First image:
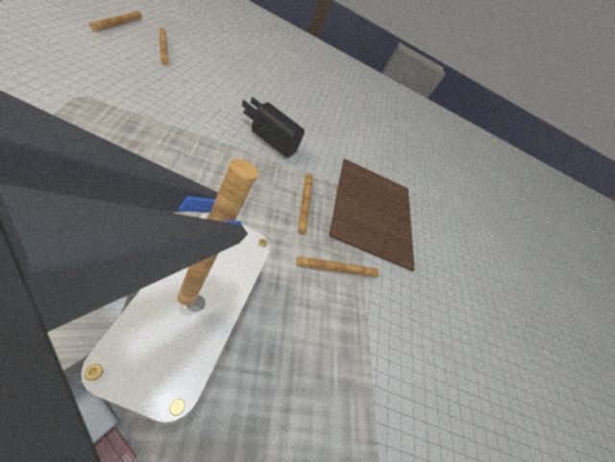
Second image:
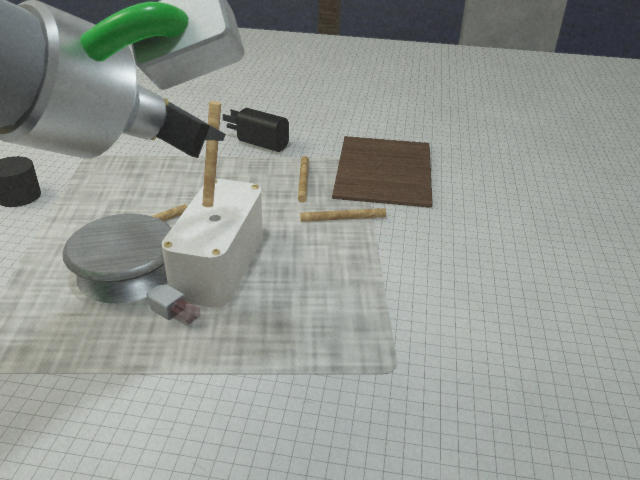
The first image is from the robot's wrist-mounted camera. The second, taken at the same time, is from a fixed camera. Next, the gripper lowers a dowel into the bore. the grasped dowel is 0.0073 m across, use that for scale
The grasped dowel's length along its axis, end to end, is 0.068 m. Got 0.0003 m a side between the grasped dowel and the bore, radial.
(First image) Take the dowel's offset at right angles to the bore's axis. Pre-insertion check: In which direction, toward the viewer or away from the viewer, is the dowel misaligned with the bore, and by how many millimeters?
Toward the viewer, 2.1 mm

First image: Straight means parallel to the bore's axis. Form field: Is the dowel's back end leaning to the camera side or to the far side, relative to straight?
The back end leans 7° to the far side.

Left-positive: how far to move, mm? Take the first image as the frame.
-4.0 mm

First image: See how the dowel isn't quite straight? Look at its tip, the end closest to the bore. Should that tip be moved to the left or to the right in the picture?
Right

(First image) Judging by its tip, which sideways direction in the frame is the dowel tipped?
Left
